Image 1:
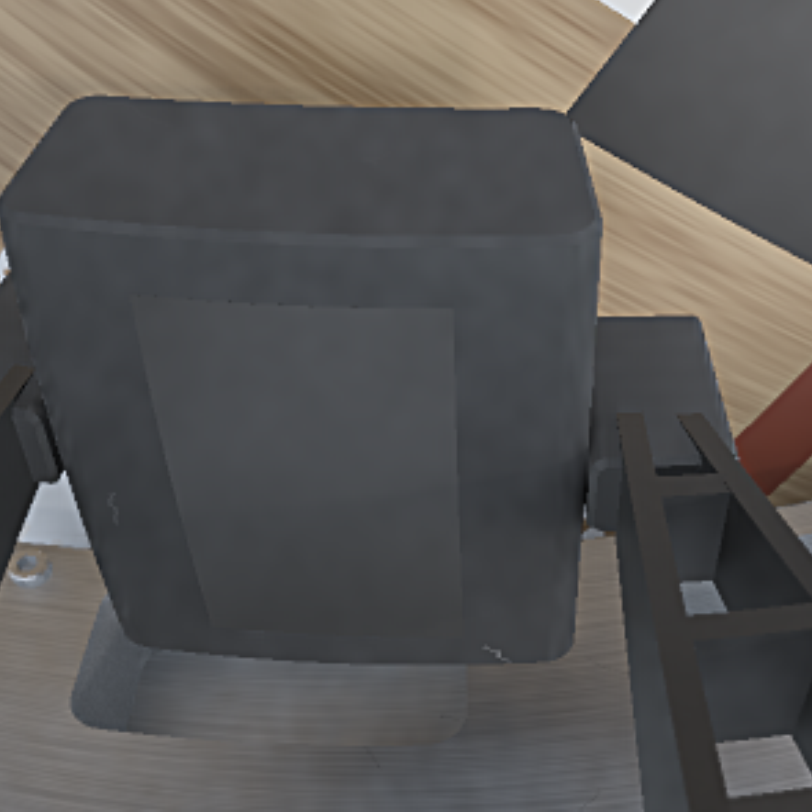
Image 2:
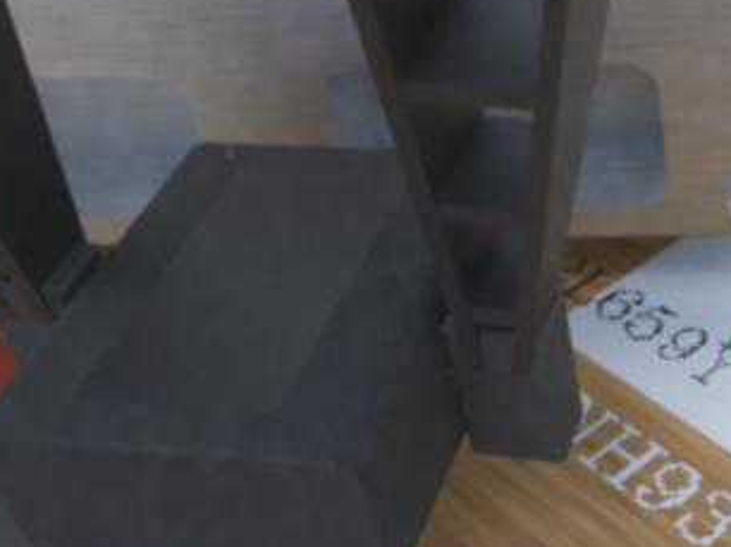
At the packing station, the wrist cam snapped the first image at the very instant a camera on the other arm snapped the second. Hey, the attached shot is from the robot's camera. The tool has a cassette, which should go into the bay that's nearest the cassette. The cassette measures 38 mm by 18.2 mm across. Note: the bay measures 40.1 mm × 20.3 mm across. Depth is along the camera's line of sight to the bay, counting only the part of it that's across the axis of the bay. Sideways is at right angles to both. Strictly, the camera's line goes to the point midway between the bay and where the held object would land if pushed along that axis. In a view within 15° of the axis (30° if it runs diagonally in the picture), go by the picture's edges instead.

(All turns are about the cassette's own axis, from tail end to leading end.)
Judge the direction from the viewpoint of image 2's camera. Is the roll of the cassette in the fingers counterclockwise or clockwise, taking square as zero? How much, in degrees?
counterclockwise, 3°
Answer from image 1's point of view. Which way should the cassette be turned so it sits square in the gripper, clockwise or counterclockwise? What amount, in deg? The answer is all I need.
clockwise, 3°
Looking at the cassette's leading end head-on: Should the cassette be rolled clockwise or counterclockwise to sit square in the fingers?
counterclockwise
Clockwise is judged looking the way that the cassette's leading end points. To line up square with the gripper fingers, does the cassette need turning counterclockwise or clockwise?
clockwise
